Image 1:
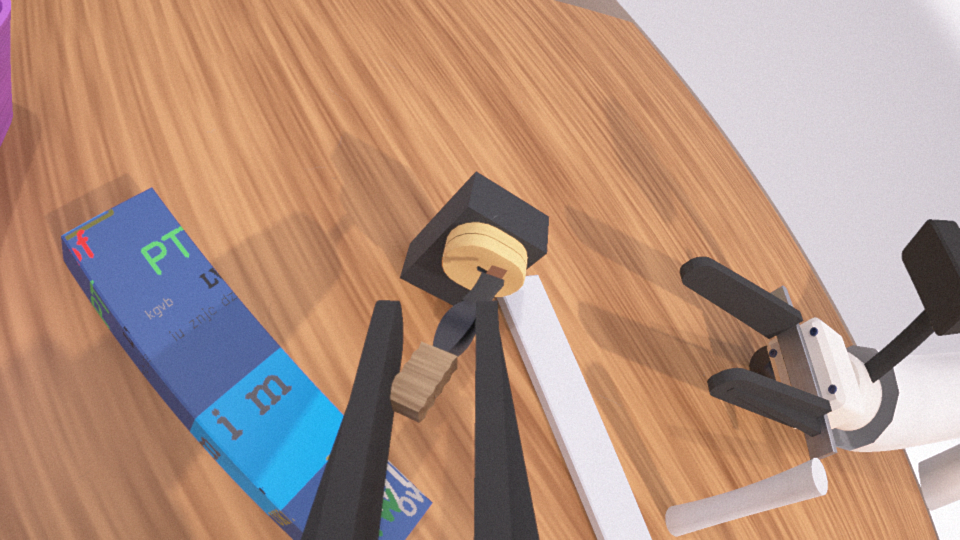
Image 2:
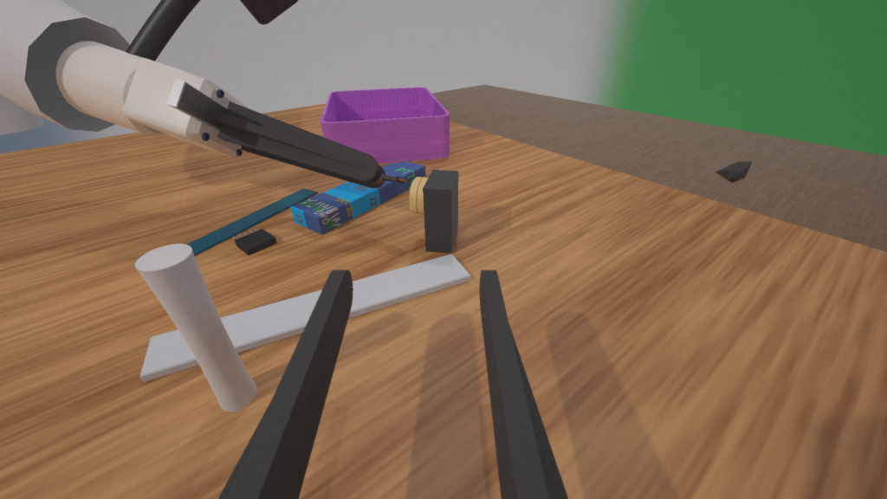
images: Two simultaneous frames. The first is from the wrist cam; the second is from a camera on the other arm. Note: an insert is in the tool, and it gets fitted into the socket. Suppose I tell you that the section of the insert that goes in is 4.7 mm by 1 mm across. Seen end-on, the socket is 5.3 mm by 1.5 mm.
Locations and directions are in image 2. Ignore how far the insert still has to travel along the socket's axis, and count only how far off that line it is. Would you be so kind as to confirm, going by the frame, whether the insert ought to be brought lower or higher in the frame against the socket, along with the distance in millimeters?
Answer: Lower, 8 mm
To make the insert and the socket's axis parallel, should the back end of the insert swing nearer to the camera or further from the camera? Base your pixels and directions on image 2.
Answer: nearer
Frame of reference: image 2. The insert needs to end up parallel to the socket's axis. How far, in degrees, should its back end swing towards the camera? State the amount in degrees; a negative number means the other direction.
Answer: 20
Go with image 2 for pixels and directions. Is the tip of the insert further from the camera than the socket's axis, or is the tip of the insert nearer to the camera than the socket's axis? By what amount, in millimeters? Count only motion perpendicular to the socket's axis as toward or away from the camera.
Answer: nearer, 4 mm
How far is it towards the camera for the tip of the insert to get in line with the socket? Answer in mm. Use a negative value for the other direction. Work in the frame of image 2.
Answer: -4
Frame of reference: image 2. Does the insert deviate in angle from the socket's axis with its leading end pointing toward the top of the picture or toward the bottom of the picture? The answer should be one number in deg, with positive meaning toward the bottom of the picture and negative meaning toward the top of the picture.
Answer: 4
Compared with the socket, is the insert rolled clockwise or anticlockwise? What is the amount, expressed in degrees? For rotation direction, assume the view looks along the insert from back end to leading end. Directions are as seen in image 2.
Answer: anticlockwise, 35°
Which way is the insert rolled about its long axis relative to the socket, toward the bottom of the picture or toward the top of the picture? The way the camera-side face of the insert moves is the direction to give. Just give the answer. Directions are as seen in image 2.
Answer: up
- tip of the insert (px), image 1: (499, 268)
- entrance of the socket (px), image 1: (484, 271)
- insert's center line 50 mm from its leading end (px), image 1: (404, 404)
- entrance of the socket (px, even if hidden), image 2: (414, 194)
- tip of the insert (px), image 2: (406, 180)
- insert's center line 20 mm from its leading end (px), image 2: (379, 177)
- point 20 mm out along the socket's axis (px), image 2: (382, 192)
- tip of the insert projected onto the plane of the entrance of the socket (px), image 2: (413, 181)
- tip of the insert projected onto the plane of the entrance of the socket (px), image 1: (501, 257)
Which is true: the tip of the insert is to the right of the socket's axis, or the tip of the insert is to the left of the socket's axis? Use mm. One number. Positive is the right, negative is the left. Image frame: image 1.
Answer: 4
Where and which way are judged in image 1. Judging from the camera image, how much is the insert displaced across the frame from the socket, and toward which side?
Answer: 4 mm toward the right
